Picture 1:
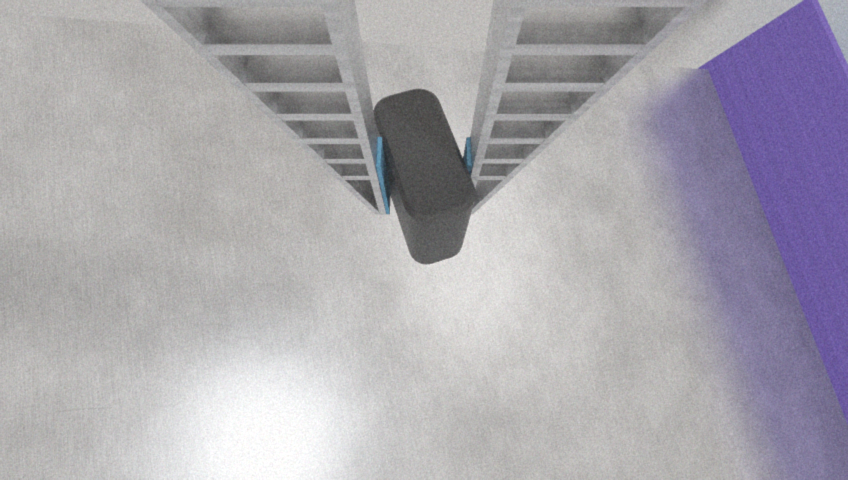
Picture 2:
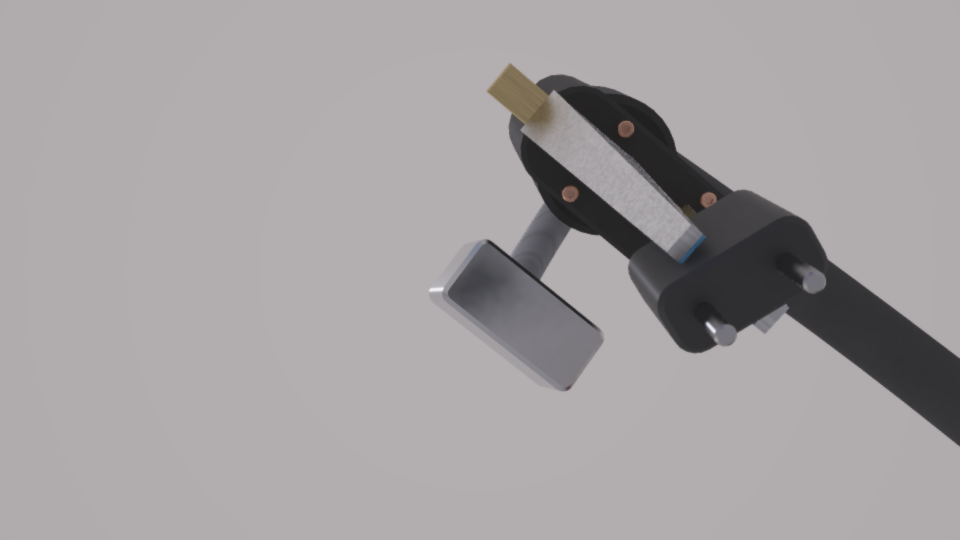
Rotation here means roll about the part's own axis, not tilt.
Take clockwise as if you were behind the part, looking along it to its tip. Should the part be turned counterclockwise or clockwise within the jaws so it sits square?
clockwise

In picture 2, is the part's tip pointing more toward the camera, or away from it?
toward

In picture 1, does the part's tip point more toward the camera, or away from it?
away
